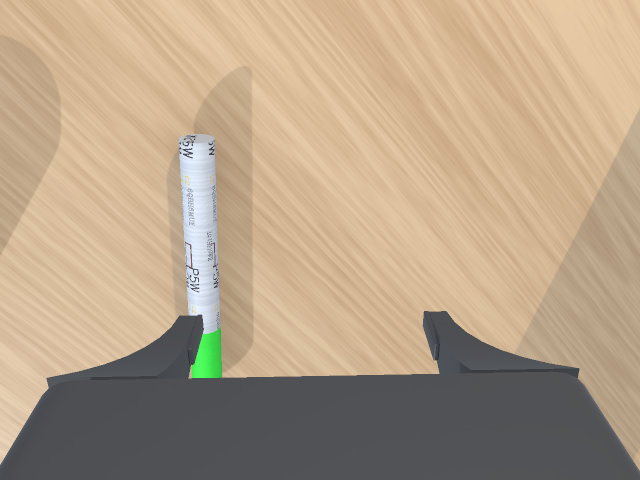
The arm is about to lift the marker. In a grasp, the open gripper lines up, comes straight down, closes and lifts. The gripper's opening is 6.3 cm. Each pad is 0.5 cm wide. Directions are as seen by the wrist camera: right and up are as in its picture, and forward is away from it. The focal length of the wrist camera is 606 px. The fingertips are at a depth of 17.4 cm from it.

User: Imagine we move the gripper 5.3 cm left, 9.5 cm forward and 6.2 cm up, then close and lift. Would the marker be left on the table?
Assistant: Yes.

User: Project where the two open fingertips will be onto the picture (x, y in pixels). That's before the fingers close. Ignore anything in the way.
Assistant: (124, 152) and (266, 150)
